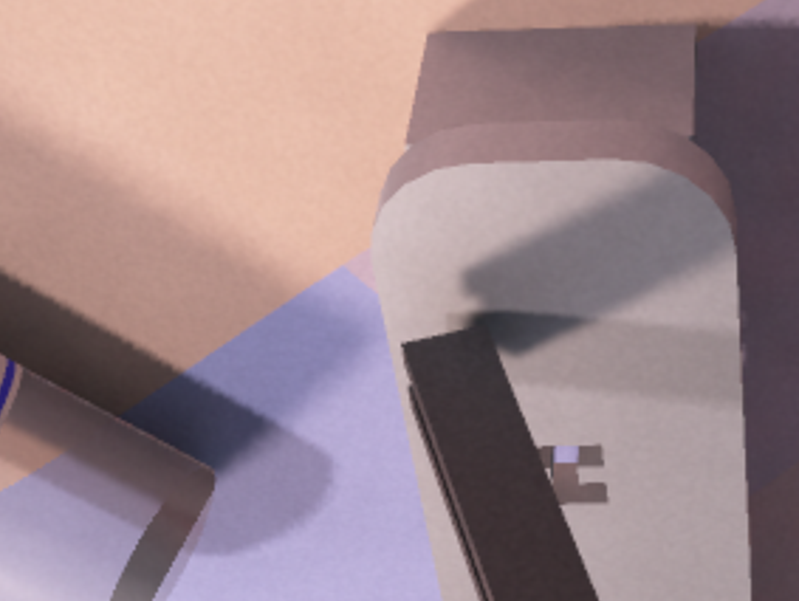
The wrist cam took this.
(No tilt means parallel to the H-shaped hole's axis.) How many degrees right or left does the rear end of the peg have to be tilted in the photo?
19.6° left.
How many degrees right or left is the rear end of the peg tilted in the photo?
19.6° right.
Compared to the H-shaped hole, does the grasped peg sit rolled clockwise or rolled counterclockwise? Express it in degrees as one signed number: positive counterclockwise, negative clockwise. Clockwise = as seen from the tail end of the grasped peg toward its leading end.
-2.1
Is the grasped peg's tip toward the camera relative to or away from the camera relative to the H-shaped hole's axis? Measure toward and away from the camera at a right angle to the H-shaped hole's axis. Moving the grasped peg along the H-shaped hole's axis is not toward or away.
toward
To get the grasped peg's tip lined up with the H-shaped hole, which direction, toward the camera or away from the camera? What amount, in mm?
15.6 mm away
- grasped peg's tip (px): (447, 365)
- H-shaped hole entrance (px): (564, 475)
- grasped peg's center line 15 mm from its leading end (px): (490, 476)
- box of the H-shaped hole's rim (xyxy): [519, 445, 608, 505]
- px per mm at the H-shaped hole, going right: 10.2
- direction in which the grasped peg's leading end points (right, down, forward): [-0.34, -0.68, 0.66]
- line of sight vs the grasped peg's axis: 42.6°
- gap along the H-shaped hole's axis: 3.5 mm
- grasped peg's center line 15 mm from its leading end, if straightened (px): (430, 480)
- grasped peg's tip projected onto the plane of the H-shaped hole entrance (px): (451, 340)
